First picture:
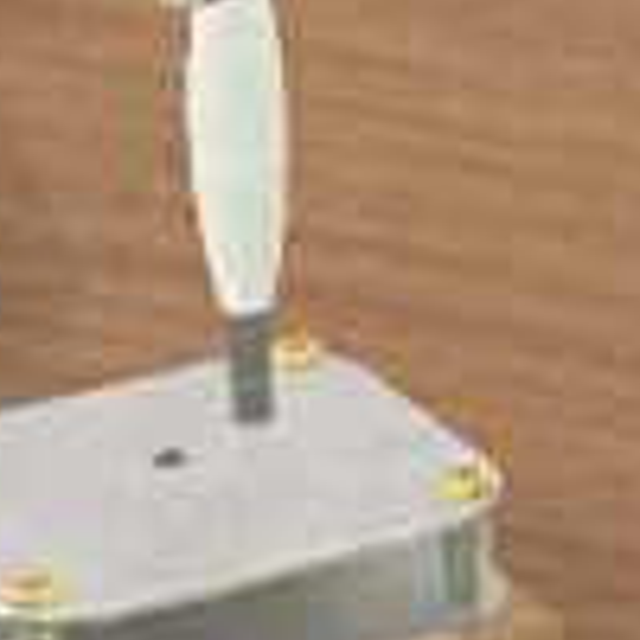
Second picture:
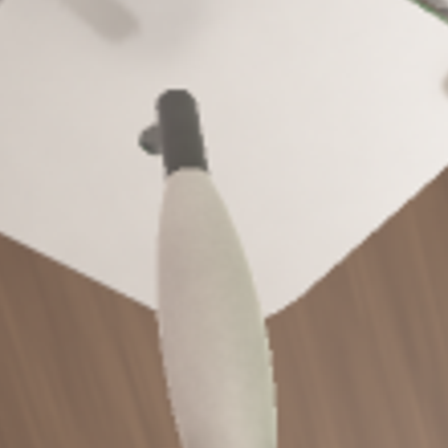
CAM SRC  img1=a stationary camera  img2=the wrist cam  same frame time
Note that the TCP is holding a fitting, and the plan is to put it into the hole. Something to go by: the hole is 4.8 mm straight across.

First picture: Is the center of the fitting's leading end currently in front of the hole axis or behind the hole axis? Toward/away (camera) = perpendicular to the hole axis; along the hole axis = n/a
in front
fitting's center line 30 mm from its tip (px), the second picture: (213, 338)
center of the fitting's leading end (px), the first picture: (252, 418)
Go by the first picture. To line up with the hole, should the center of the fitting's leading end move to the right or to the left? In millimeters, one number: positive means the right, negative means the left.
-8.6
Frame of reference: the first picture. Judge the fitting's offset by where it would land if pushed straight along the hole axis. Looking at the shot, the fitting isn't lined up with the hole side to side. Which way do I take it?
Left
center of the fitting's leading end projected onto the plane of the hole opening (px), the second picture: (167, 68)
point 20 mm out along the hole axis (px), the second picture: (193, 280)
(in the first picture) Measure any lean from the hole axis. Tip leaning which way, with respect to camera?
Toward the camera.
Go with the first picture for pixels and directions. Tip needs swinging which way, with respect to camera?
Away from the camera.
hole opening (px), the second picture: (160, 139)
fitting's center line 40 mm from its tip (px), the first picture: (232, 22)
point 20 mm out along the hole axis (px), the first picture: (153, 270)
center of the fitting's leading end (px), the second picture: (175, 103)
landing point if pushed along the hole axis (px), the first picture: (256, 470)
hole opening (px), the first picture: (170, 457)
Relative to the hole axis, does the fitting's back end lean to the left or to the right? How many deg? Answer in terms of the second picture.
left, 4°
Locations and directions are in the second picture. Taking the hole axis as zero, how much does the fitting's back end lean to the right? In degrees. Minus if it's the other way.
-4
